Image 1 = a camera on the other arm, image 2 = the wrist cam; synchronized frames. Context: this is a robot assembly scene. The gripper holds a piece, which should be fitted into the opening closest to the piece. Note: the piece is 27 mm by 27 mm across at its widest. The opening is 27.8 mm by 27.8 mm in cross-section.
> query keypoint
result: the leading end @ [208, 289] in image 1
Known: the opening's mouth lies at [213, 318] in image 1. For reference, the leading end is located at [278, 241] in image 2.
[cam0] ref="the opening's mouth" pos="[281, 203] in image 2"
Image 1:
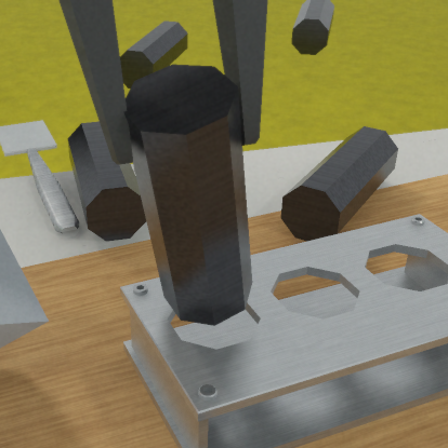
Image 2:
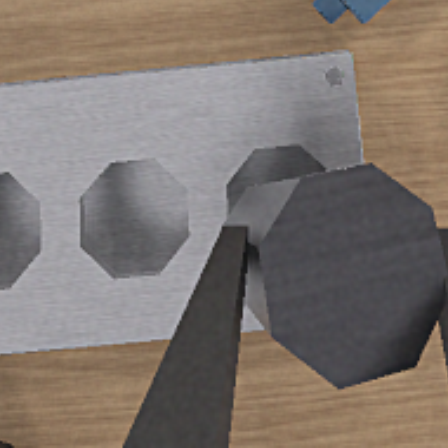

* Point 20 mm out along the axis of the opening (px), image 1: [215, 267]
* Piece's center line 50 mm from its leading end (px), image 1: [191, 177]
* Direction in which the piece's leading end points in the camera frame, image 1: [0.16, 0.65, 0.74]
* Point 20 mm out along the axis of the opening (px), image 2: [276, 225]
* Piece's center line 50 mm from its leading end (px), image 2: [319, 256]
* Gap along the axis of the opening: 7 mm
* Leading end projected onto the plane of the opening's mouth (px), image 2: [279, 233]
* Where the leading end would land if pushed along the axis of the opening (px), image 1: [207, 305]
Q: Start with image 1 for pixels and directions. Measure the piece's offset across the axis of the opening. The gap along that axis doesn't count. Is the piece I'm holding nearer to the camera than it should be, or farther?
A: It's farther than it should be.
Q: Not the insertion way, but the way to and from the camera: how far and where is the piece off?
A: 7 mm too far from the camera
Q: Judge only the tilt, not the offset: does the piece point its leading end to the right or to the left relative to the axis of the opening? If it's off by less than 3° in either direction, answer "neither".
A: Right
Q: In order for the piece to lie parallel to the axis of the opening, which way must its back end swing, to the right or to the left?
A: Right
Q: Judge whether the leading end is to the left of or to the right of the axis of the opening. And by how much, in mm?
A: Left, 2 mm
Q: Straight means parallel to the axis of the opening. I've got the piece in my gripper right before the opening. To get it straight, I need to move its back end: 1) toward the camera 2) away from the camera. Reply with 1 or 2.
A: 2
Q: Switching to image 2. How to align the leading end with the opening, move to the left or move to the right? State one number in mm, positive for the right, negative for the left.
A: 0
